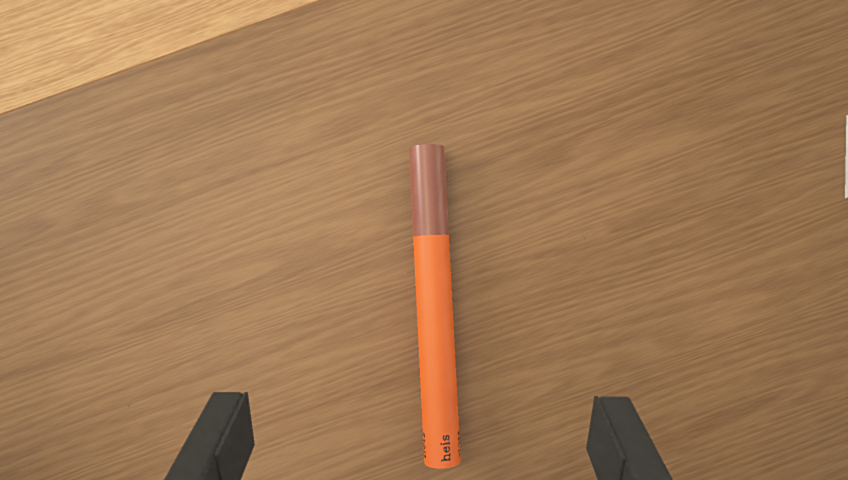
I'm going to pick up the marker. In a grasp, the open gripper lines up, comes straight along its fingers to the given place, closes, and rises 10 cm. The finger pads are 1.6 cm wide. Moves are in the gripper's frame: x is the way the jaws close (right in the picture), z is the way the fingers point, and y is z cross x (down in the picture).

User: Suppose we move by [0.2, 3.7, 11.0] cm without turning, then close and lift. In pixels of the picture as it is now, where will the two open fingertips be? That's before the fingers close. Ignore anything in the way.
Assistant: [336, 319] and [517, 321]

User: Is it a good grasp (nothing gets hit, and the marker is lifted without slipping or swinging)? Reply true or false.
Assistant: true
